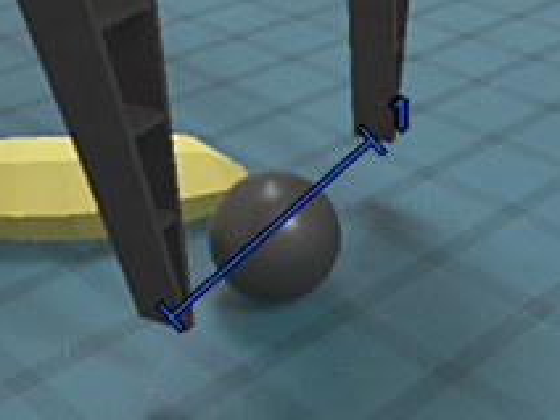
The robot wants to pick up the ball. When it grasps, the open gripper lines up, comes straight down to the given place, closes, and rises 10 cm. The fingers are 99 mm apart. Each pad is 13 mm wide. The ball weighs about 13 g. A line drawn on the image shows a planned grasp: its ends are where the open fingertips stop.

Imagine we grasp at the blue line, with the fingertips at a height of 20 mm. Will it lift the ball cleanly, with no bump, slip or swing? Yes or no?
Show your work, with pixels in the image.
Open fingertips: [170, 317] and [371, 139]
Way in: clear.
The fingers overlap it by 14 mm from their tips.
Width at the pads: 33 mm
Once gripped, the pads press on it about 10° from head-on.
Weight: about 13 g
Center of mass: [275, 236], 0 mm horizontally from the middle of where it's gripped
The pads can hold that.
Answer: Yes
